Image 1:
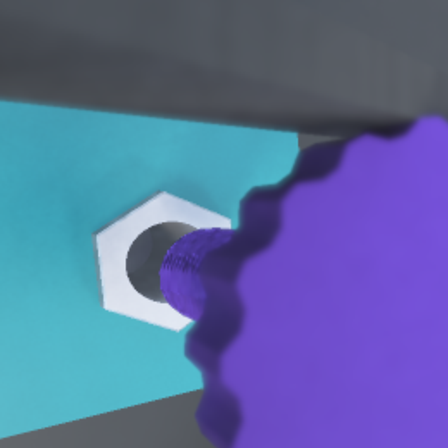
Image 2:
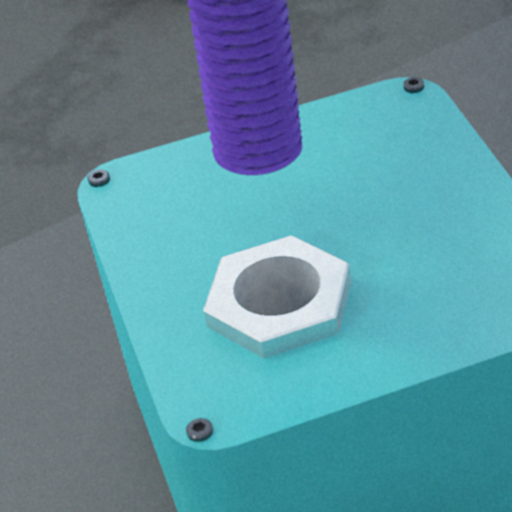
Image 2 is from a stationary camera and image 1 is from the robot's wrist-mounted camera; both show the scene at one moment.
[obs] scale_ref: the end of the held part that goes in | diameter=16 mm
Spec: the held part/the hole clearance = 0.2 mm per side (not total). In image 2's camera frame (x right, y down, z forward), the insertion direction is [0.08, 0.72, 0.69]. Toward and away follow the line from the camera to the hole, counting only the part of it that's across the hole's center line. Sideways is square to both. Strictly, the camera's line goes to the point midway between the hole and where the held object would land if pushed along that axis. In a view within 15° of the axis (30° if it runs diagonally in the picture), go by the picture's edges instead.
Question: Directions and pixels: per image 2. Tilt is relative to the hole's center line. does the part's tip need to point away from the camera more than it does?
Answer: yes

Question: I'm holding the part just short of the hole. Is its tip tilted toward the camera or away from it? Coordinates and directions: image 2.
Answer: Toward the camera.

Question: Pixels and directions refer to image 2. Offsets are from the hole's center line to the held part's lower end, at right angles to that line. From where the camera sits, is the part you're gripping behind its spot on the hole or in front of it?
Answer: Behind

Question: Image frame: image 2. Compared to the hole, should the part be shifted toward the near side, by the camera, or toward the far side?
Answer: Toward the near side, 2 mm.

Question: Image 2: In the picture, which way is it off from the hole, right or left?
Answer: right

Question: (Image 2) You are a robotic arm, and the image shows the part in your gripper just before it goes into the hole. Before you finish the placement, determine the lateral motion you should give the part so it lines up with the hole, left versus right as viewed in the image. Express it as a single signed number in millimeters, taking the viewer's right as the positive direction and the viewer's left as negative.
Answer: -1 mm
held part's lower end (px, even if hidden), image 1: [209, 273]
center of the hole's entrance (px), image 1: [171, 262]
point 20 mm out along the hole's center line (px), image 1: [202, 272]
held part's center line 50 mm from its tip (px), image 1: [319, 303]
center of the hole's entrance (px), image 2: [276, 285]
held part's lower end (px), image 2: [258, 151]
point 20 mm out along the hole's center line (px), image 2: [262, 201]
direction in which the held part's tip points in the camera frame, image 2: [0.06, 0.76, 0.64]
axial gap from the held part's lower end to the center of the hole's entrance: 0.030 m
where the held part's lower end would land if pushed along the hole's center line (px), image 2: [280, 278]
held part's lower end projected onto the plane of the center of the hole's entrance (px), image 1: [162, 257]
